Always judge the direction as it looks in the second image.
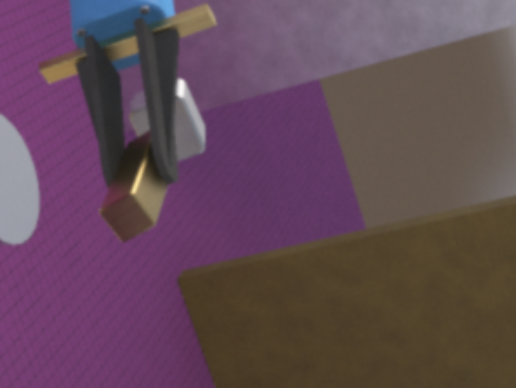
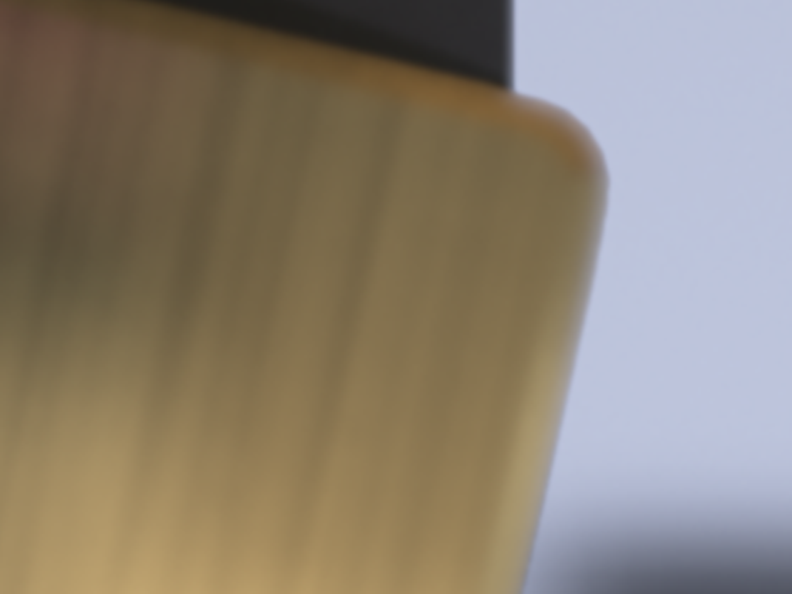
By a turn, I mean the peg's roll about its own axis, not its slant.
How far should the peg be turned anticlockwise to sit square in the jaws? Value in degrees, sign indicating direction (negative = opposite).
13

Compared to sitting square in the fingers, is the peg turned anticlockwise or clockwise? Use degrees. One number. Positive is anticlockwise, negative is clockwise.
-13
